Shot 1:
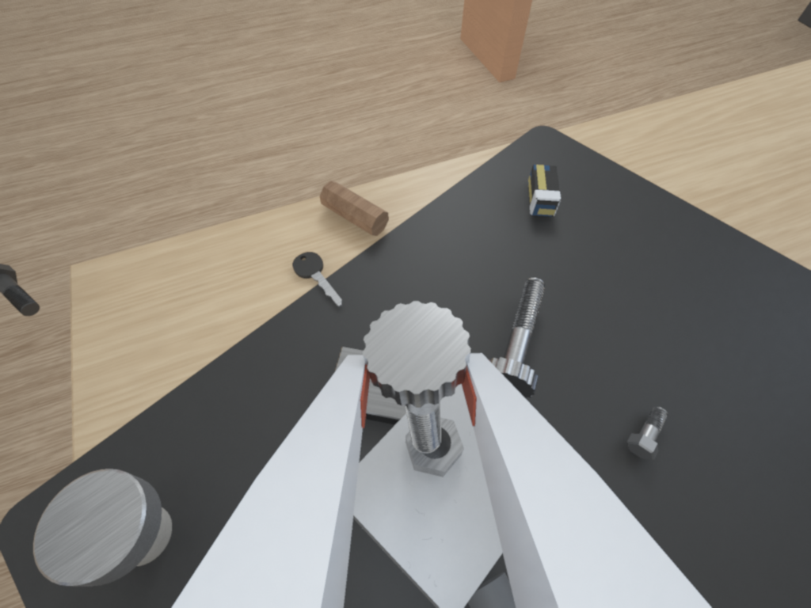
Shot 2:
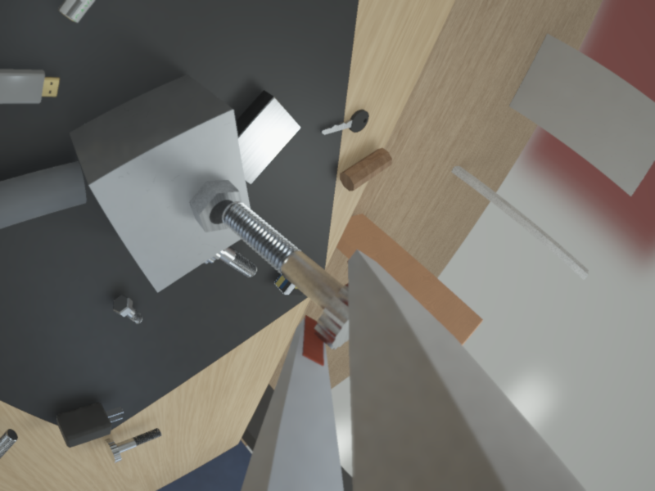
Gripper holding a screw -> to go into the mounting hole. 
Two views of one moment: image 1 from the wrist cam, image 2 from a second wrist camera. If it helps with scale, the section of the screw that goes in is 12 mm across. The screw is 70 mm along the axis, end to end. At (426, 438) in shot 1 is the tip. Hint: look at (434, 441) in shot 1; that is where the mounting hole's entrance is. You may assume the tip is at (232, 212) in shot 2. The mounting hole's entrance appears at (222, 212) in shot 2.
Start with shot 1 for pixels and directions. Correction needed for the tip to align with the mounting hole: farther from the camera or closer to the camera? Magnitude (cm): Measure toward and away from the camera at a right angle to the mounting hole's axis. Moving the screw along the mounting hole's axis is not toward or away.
Farther, 0.10 cm

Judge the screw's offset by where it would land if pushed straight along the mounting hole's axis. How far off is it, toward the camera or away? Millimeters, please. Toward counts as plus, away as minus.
+1.0 mm

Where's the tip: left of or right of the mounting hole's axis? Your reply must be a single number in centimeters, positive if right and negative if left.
-0.35

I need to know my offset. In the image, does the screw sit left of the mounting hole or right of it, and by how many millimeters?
Left of it, 3.5 mm

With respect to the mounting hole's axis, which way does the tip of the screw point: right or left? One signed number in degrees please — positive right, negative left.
5

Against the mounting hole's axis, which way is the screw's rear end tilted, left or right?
Left

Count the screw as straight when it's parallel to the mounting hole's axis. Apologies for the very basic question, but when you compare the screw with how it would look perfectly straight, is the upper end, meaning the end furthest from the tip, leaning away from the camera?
Yes

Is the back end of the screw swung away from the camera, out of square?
Yes
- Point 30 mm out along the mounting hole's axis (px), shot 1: (439, 417)
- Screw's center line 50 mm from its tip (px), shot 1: (419, 379)
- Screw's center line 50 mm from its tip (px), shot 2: (317, 284)
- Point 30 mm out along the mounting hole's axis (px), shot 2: (260, 255)
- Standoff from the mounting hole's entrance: 0.54 cm
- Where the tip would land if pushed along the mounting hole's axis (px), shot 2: (226, 205)
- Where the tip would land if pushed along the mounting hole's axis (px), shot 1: (425, 442)
